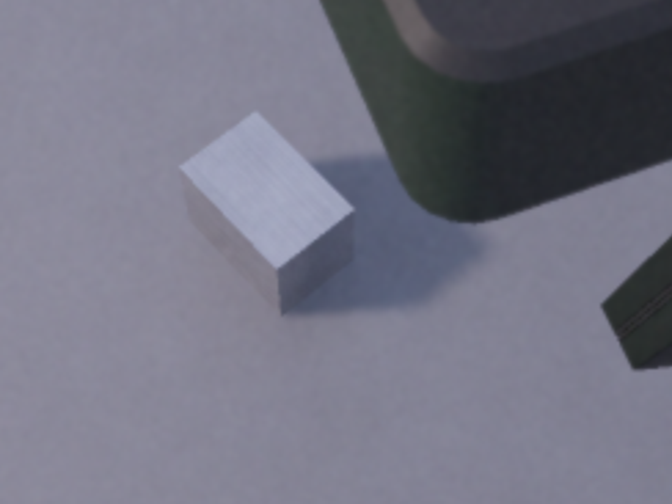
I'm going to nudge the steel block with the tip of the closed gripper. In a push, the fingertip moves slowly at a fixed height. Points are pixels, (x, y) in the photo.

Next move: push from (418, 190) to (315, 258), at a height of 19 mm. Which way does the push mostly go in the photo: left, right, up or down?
left

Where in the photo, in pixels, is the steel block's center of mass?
(268, 214)

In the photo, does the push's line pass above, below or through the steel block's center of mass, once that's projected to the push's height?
Below it

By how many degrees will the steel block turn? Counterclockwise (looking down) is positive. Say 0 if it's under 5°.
-30
